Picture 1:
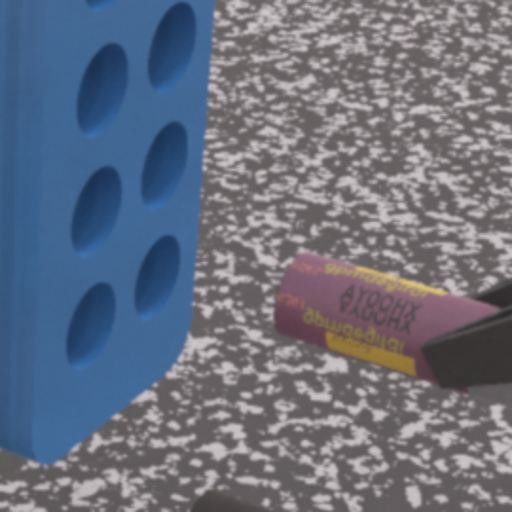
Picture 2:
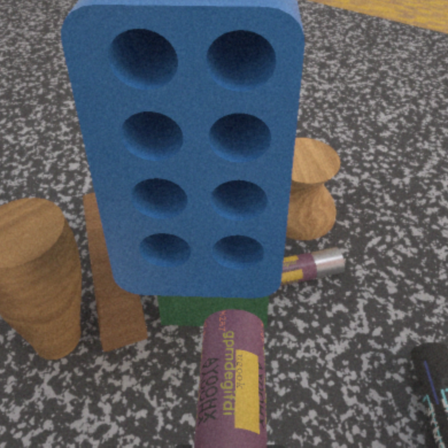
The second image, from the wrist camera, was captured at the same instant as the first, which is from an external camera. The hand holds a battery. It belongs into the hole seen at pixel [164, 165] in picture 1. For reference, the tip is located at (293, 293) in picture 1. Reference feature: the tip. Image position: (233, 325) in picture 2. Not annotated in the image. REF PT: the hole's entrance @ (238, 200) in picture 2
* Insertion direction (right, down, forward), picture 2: [0.03, -0.57, 0.82]
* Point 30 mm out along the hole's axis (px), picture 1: (330, 213)
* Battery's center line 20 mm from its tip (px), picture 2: (231, 417)
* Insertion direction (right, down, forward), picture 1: [-0.77, -0.30, 0.57]
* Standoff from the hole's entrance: 25.4 mm
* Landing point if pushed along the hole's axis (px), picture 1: (157, 250)
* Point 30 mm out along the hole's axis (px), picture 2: (236, 305)
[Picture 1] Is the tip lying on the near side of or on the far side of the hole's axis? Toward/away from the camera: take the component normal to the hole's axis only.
Far side
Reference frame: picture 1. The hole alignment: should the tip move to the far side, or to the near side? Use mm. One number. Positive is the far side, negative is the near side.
-7.1
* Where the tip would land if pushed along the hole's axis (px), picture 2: (235, 240)
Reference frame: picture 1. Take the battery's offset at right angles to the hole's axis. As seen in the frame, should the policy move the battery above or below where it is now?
Above
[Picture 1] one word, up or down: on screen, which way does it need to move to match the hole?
up
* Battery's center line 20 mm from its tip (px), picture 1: (407, 328)
